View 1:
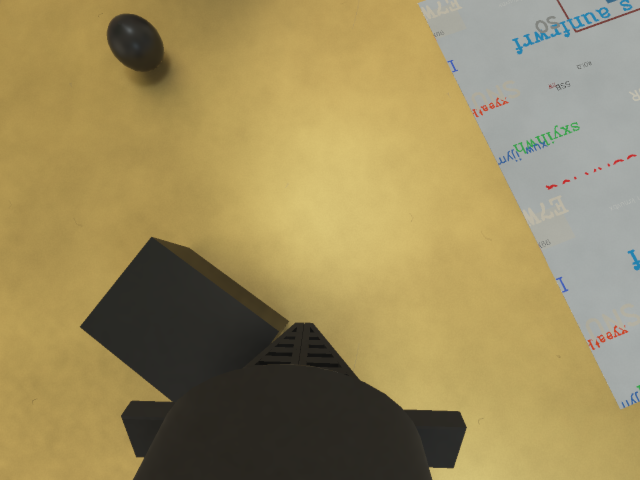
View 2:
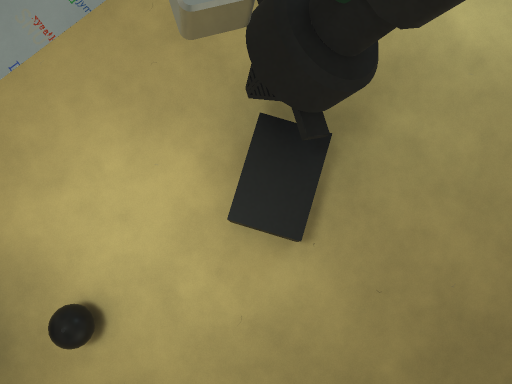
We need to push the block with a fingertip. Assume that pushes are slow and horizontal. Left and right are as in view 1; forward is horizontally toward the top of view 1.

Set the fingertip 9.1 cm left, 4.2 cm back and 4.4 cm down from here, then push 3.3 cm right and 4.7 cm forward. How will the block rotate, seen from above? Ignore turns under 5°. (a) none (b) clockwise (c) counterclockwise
a

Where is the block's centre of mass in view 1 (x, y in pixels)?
(197, 323)
